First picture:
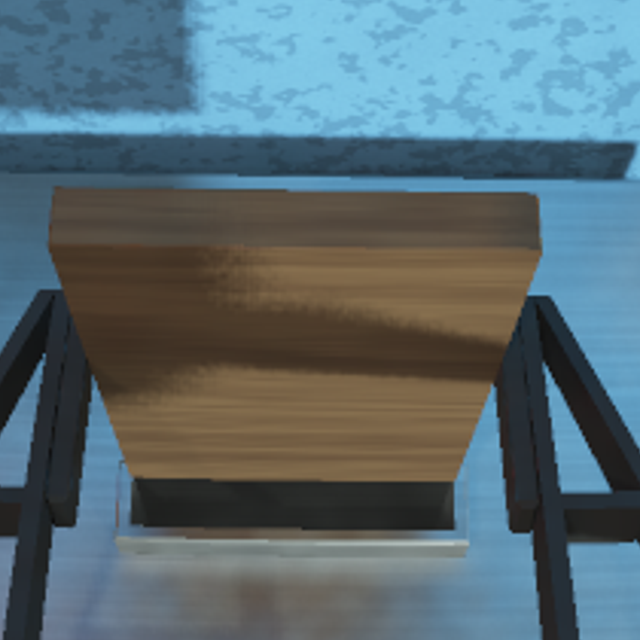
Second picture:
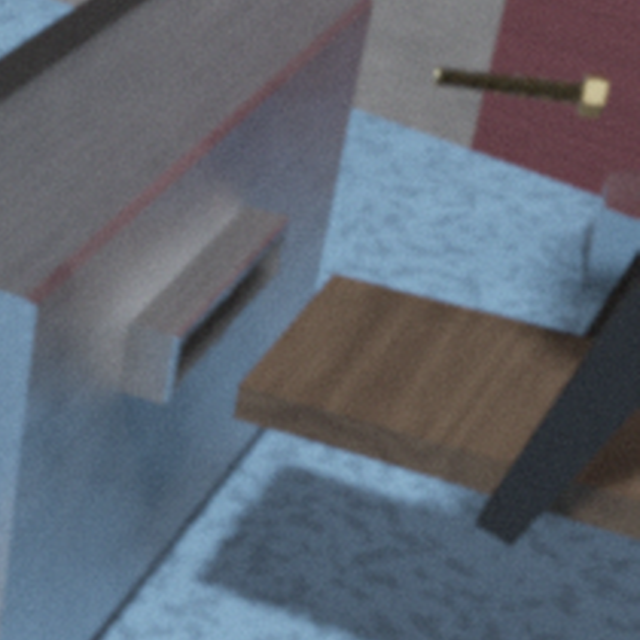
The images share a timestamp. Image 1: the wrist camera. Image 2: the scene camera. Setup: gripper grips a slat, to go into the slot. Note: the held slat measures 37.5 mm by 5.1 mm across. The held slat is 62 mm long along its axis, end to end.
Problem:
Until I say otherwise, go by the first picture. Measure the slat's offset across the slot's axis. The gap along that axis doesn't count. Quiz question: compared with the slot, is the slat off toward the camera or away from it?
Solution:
Away from it
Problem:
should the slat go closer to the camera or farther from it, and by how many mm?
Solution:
closer to the camera, 3.0 mm
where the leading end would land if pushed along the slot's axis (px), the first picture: [293, 479]
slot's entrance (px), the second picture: [231, 306]
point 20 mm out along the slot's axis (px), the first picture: [293, 451]
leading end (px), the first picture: [293, 459]
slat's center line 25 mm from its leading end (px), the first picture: [293, 386]
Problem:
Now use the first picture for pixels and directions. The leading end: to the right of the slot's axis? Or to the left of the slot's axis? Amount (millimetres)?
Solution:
0.0 mm
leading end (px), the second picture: [284, 341]
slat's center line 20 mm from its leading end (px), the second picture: [437, 383]
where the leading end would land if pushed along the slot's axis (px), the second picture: [228, 325]
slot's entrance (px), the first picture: [292, 502]
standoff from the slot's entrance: 7.9 mm
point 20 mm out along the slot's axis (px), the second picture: [379, 348]
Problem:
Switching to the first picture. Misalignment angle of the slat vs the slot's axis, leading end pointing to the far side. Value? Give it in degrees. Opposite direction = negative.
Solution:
1
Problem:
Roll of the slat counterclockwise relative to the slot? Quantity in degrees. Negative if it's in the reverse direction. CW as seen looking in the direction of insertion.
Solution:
0
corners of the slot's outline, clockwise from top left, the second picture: [284, 232], [277, 273], [173, 387], [180, 343]
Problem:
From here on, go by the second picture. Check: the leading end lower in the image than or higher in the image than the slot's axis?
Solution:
lower
